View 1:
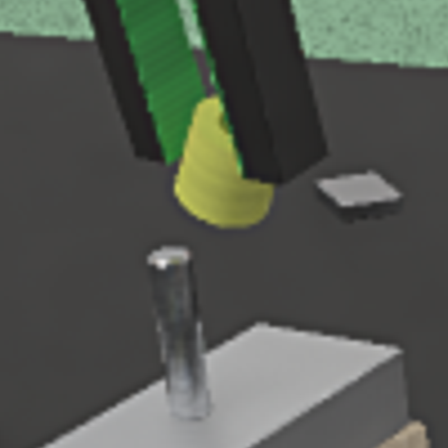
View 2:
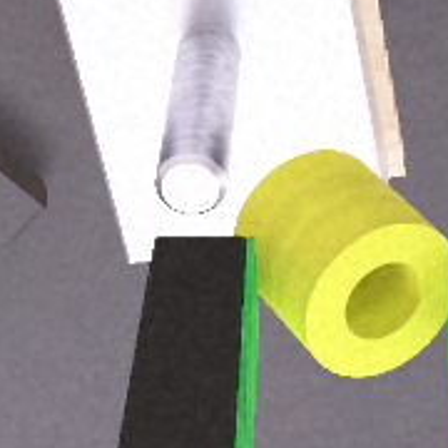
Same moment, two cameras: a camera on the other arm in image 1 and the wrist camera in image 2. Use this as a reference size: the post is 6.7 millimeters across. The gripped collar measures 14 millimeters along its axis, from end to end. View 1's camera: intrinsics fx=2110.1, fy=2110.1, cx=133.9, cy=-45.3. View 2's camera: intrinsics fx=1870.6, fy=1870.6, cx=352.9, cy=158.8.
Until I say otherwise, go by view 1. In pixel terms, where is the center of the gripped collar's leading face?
(221, 196)

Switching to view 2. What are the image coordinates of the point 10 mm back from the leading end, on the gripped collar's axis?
(362, 279)

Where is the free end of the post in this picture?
(190, 188)

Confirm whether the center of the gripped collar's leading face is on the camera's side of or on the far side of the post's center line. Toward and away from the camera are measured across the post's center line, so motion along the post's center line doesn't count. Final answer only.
camera's side

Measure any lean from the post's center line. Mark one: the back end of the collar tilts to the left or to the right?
right

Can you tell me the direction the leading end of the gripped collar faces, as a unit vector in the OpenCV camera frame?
[-0.48, -0.45, 0.75]

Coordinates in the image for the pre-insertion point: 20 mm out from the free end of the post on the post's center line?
(172, 321)

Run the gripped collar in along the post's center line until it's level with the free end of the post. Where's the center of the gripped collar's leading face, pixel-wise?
(308, 161)

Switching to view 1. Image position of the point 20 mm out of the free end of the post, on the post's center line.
(151, 127)

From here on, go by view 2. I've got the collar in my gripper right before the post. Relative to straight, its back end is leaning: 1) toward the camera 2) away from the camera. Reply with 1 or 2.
1

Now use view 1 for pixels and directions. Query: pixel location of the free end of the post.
(168, 253)

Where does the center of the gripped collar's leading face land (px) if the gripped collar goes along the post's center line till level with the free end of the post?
(230, 259)

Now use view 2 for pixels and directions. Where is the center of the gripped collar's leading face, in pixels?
(305, 221)

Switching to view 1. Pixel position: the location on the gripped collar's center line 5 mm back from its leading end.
(229, 170)
